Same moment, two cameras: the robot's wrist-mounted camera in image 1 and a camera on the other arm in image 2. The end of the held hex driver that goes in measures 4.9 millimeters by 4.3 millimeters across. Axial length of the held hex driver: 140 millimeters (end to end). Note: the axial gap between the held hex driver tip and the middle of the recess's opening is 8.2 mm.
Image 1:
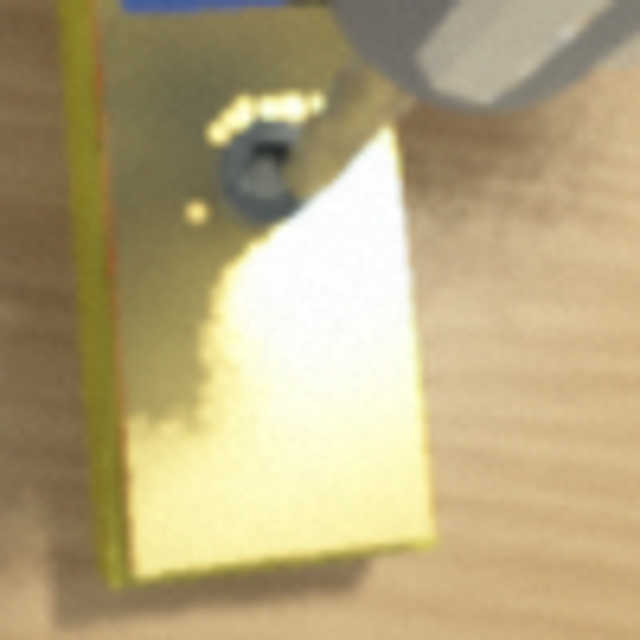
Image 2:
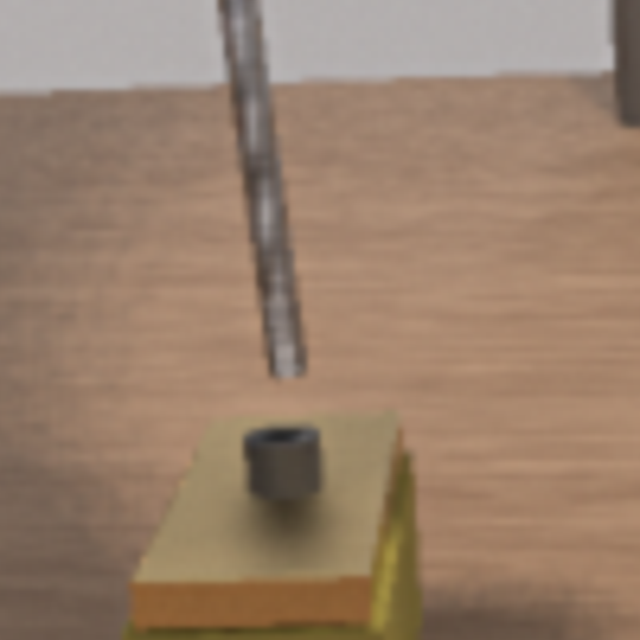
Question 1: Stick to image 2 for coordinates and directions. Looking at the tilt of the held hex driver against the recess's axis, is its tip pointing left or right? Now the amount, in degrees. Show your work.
Tip at (289, 374)
30 mm back along its center line: (256, 136)
If it were straight, that would be at (271, 134)
The difference has a component of 15.0 px left
At about 8.25 px/mm, that's 15.0 / 8.25 = 1.8 mm
Its rear end leans asin(1.8 / 30) = 3° that way, so its tip points right
So: 3 degrees right
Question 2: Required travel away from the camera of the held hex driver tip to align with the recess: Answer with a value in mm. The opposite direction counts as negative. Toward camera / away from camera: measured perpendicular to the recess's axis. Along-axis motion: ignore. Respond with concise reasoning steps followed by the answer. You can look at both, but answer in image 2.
Tip at (289, 374), recess at (281, 435)
Gap along the axis ≈ 8.2 mm
Pushed straight in, it lands at (294, 438)
Its miss has a component of 3.7 px toward the camera
Scale that way ≈ 2.18 px/mm
Offset = 3.7 / 2.18 = 1.7 mm
So: +1.7
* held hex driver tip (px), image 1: (309, 172)
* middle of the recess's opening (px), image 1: (274, 169)
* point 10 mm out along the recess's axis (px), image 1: (291, 153)
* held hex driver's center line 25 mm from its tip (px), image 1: (343, 128)
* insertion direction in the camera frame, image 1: [-0.20, 0.24, 0.95]
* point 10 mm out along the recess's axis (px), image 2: (276, 358)
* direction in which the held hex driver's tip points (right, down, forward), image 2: [0.14, 0.97, 0.18]
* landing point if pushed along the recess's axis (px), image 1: (294, 184)
